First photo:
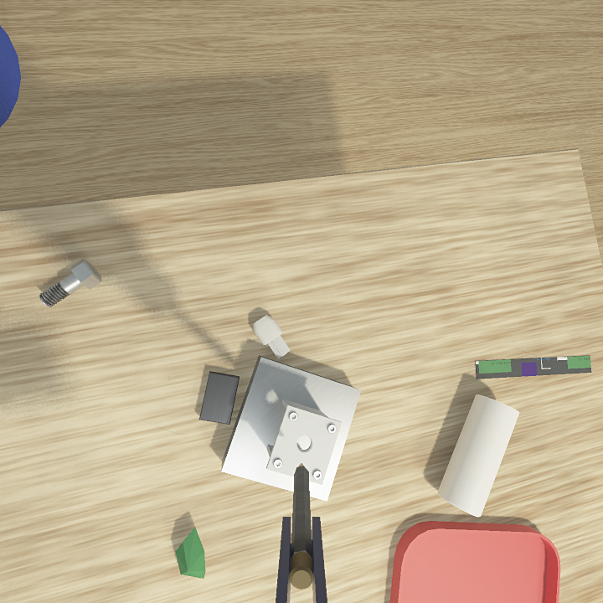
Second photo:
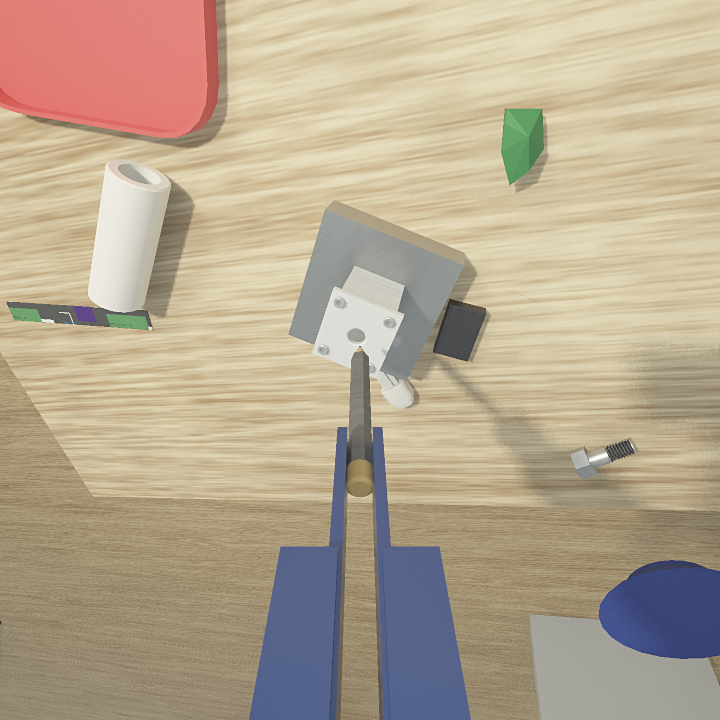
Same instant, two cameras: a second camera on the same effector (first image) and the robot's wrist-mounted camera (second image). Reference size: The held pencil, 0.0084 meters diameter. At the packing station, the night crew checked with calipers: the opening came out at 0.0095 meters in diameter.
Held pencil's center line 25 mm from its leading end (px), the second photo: x=360, y=371
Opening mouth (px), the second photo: x=356, y=337
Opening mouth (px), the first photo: x=304, y=443
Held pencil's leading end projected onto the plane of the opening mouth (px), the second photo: x=366, y=328
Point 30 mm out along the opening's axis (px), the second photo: x=343, y=367
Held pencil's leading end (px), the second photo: x=360, y=346

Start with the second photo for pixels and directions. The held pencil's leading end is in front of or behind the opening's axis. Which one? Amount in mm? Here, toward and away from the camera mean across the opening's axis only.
7 mm in front

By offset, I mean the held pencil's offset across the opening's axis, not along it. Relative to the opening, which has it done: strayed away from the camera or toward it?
toward
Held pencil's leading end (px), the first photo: x=301, y=463

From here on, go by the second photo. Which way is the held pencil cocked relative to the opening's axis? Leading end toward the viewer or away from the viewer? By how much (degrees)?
7 degrees away

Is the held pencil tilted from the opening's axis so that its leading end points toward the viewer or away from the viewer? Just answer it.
Away
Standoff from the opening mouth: 19 mm
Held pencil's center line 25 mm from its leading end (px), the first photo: x=301, y=483
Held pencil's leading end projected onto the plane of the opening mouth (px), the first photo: x=295, y=453
